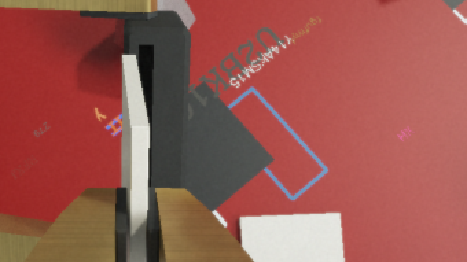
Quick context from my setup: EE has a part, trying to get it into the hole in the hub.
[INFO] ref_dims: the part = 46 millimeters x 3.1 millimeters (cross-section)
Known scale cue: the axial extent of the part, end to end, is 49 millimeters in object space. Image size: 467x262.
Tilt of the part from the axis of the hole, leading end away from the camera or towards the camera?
towards
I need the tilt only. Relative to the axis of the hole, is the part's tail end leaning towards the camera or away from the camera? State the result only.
away
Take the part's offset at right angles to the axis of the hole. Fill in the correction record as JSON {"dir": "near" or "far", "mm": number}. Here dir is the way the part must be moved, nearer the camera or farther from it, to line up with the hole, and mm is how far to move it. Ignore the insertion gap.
{"dir": "far", "mm": 1.3}
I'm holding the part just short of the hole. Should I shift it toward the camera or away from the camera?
I should shift it away from the camera.
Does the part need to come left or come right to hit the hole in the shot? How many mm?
Right, 4.6 mm
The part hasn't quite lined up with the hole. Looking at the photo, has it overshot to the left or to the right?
It has overshot to the left.
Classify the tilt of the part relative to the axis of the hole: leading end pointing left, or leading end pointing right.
left
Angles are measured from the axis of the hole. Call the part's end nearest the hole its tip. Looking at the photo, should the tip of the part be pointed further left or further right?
It should be pointed further right.
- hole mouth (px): (144, 131)
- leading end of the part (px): (128, 146)
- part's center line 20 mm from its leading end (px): (131, 180)
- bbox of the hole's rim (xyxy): [136, 44, 153, 211]
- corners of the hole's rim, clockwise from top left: (138, 44), (153, 44), (150, 211), (136, 211)
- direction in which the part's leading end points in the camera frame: [-0.05, -0.43, 0.90]
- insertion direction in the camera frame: [-0.01, -0.35, 0.94]
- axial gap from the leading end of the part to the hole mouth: 17.2 mm
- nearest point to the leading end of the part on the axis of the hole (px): (146, 150)
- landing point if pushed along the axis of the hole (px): (127, 127)
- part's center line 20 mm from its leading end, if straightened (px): (128, 173)
